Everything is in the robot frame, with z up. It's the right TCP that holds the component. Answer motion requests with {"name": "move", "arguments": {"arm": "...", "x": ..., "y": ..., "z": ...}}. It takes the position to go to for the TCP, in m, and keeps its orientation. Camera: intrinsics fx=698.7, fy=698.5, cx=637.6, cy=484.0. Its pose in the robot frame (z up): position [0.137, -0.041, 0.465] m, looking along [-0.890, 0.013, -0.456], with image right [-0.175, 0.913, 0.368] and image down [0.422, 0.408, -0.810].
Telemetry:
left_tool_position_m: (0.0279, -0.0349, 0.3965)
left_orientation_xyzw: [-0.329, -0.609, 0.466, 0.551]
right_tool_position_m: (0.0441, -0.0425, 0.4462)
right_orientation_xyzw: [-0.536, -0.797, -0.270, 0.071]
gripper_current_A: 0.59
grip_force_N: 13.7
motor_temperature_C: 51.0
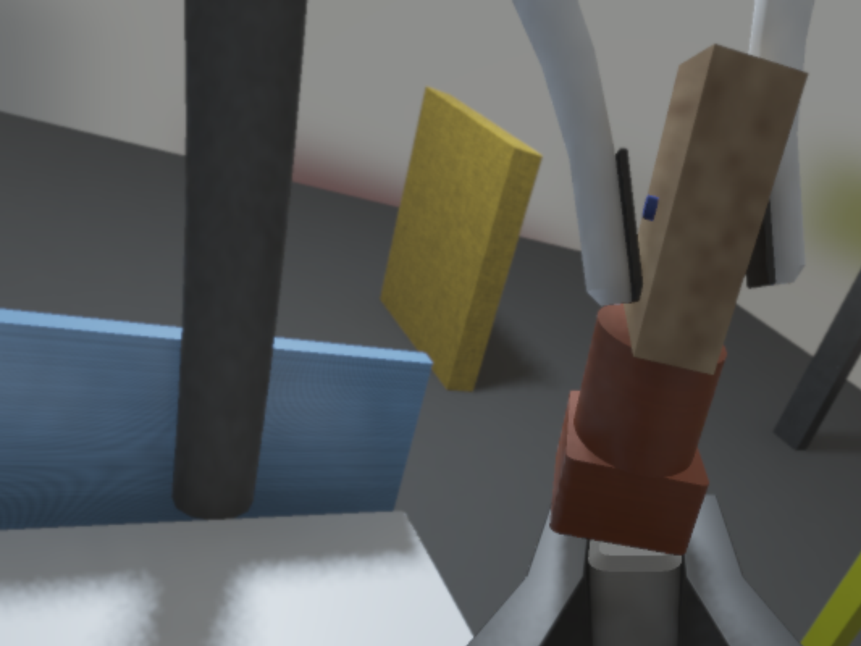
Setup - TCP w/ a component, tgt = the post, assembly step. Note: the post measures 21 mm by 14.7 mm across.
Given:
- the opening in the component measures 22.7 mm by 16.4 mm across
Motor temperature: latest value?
51.0 C
